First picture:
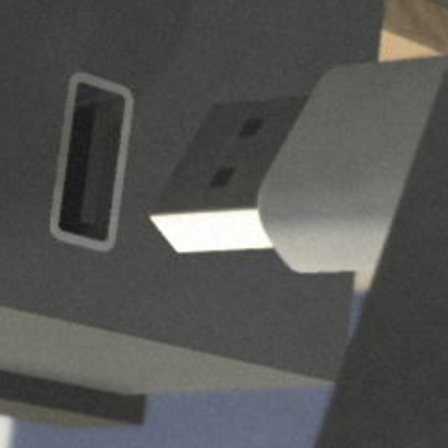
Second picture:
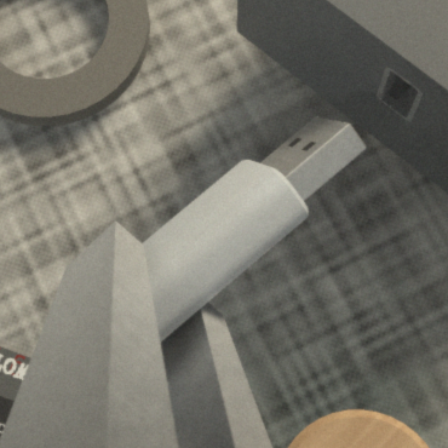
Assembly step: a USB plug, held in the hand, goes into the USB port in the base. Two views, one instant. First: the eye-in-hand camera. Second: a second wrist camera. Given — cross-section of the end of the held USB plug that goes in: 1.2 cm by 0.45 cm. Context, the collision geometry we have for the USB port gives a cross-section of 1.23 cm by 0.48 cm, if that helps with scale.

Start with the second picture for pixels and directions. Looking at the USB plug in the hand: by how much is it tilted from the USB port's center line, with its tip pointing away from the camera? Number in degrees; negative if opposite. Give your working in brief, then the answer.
If it were straight, the USB plug would be seen about 74° from end-on
It's seen about 75° from end-on
Its back end leans 75 - 74 = 1° away from the camera, so its tip points toward the camera
Answer: -1
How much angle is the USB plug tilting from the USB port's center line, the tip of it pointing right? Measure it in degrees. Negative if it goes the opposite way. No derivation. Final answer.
9
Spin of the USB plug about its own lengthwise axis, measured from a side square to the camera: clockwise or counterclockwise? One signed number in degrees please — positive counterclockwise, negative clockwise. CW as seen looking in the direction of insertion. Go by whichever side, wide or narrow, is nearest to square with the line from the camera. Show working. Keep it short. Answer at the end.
Across its tip, its midline runs from (332, 118) to (350, 143)
Square to the camera, that would run from (330, 119) to (351, 143)
So it's rolled about 19° clockwise
Answer: -19
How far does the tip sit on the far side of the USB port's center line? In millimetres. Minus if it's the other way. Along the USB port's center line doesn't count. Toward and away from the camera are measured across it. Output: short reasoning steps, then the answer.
The second picture: tip at (341, 131), USB port at (398, 94)
The first picture: tip at (195, 177), USB port at (92, 162)
Let g be the gap along the axis, d the offset away from the second picture's camera, and s the offset to the right in the second picture
s ≈ -2.8 mm
In the second picture it looks 9.0 mm out along the axis: 0.94 g + 0.33 d = 9.0
In the first picture it looks 2.5 mm across the axis (down is positive): -0.87 d - 0.48 s = 2.5
Solving: g = 10.0 mm, d = -1.3 mm
Answer: -1.3
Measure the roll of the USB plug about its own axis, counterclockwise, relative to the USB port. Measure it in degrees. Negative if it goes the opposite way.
-29
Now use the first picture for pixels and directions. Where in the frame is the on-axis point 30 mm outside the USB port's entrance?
(349, 119)
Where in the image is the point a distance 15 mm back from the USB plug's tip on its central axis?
(348, 165)
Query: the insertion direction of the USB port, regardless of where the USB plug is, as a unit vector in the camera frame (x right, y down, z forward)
[-0.77, 0.06, 0.64]
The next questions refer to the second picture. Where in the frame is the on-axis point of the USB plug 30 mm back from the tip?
(177, 269)
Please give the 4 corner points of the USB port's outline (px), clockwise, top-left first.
(390, 69), (418, 90), (406, 118), (380, 98)
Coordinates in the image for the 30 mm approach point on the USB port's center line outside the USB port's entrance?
(264, 253)
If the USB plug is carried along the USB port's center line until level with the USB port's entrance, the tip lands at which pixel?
(385, 79)
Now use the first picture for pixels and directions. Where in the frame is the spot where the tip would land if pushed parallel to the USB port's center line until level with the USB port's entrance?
(116, 189)
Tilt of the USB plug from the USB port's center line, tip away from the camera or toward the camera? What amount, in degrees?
toward, 9 degrees
